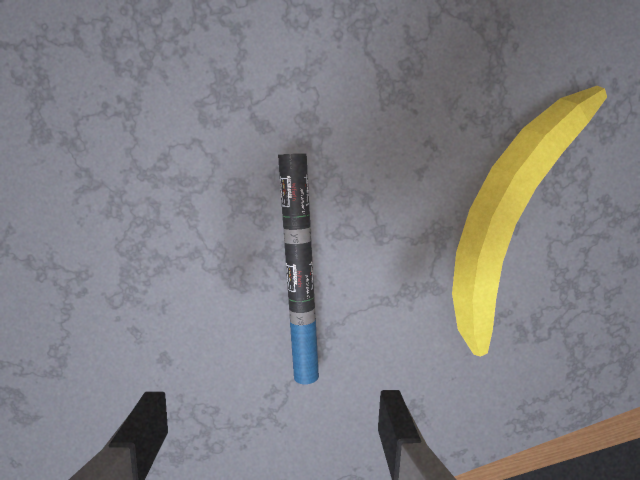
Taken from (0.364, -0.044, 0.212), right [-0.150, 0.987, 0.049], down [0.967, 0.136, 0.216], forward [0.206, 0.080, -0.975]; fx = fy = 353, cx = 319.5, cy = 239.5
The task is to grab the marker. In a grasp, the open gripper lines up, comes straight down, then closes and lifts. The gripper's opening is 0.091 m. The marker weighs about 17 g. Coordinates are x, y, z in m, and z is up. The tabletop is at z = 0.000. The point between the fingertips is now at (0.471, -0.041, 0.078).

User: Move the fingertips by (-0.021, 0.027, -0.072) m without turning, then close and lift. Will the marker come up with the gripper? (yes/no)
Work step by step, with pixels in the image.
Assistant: Open fingertips: (257, 305) and (402, 306)
Their height above the table: 0.006 m
Way in: clear.
The fingers overlap it by 0.010 m from their tips.
Width at the pads: 0.020 m
Once gripped, the pads press on it head-on.
Weight: about 17 g
Center of mass: (299, 273), 0.024 m horizontally from the middle of where it's gripped
The pads can hold that.
Answer: yes

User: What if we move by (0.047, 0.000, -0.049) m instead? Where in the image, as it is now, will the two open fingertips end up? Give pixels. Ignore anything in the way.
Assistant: (193, 423) and (347, 421)

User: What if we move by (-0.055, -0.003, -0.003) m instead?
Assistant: (170, 288) and (394, 290)

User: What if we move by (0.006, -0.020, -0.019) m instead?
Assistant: (137, 392) and (328, 391)

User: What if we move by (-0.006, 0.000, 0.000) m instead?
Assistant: (168, 399) and (381, 398)

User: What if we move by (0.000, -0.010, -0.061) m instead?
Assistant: (188, 339) and (341, 339)

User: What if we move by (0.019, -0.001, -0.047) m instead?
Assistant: (194, 383) and (353, 383)

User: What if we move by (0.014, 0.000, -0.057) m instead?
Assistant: (201, 367) and (354, 366)
